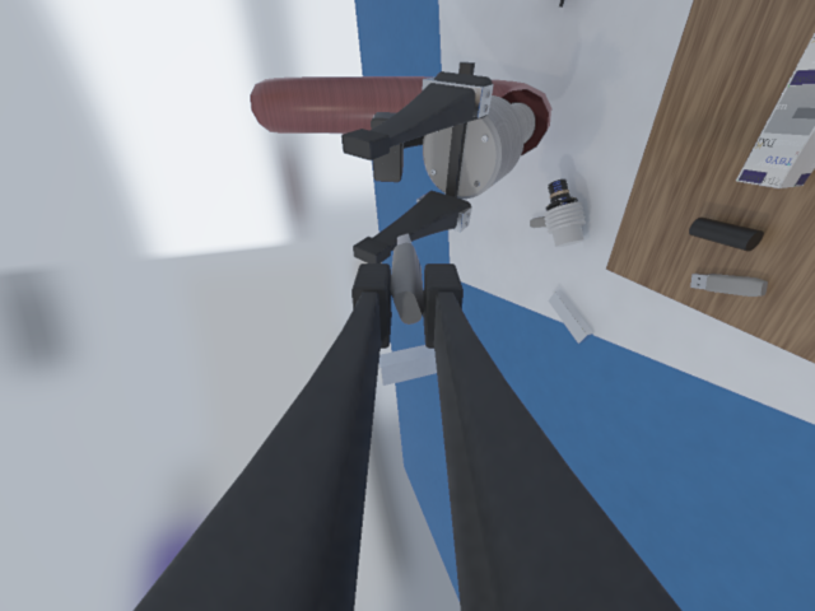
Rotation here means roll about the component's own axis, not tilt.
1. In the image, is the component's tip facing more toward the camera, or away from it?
away
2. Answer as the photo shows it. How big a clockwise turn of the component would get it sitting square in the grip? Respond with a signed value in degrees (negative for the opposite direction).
19
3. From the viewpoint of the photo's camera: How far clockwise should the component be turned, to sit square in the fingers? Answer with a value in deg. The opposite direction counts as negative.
19
